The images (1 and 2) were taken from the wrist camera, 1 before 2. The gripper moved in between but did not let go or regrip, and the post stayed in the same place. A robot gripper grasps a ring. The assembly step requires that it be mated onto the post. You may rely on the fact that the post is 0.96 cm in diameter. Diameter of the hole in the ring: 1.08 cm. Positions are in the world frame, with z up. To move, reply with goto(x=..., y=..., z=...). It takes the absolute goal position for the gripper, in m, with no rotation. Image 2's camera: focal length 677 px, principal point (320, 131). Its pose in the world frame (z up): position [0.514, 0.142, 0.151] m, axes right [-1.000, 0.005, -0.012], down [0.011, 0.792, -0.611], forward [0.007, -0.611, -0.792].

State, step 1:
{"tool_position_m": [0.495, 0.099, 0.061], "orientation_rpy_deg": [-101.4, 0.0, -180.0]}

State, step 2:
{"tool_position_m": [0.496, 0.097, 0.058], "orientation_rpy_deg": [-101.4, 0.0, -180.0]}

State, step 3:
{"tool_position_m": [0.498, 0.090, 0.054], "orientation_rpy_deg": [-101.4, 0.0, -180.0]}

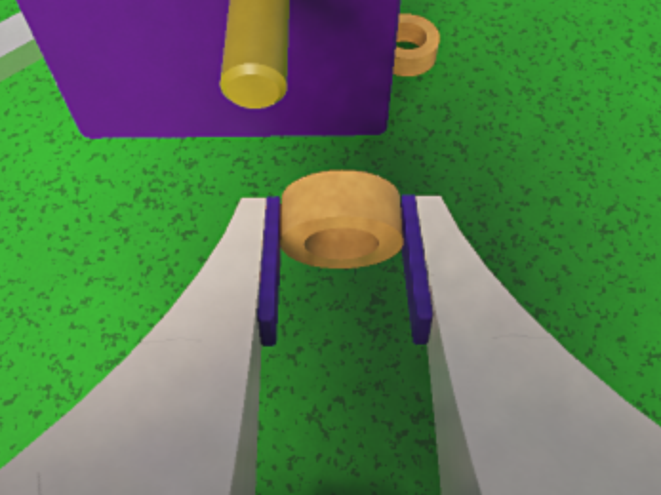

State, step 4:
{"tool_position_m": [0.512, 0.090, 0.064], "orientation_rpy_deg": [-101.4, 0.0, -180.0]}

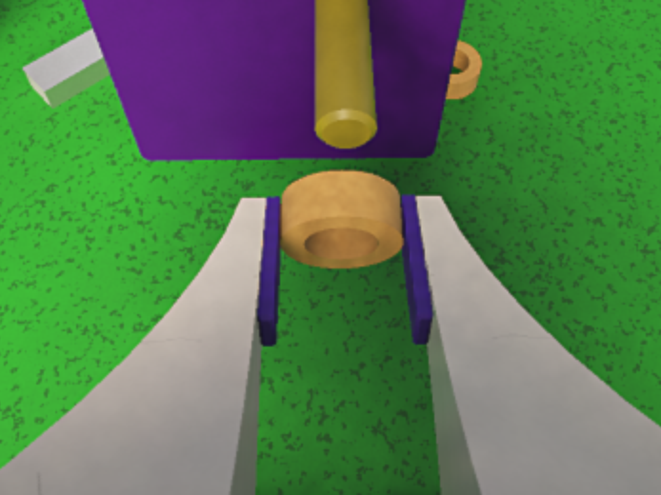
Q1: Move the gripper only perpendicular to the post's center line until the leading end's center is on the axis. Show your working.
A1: Now at [0.512, 0.090, 0.064]
Move by [-0.001, 0.000, 0.003]
x: 0.512 - 0.001 = 0.511
y: 0.090 + 0.000 = 0.090
z: 0.064 + 0.003 = 0.067
=> goto(x=0.511, y=0.090, z=0.067)
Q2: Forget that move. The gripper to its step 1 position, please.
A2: goto(x=0.495, y=0.099, z=0.061)
